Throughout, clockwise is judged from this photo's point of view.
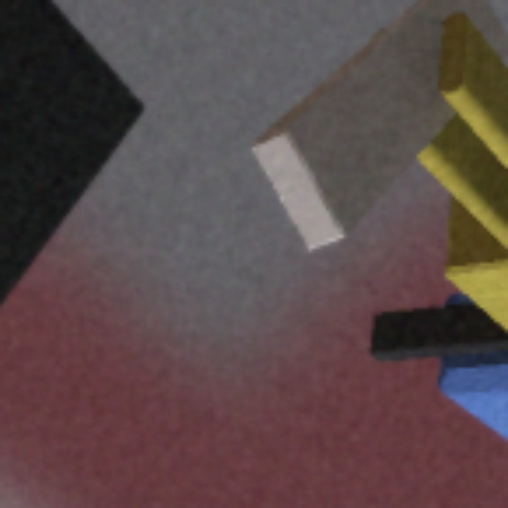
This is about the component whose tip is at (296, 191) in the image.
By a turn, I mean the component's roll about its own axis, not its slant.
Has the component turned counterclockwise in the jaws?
yes
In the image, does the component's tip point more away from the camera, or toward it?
toward
